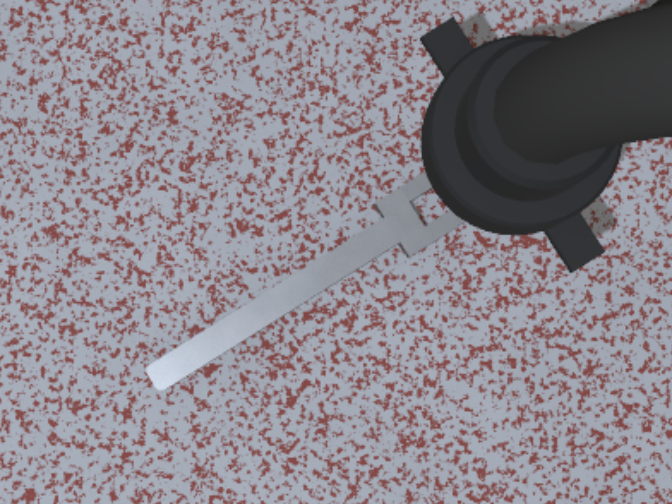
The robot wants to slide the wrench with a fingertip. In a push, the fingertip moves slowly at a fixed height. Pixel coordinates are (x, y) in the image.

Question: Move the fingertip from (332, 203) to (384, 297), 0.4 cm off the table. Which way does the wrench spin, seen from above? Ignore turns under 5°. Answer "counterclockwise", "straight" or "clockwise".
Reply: clockwise
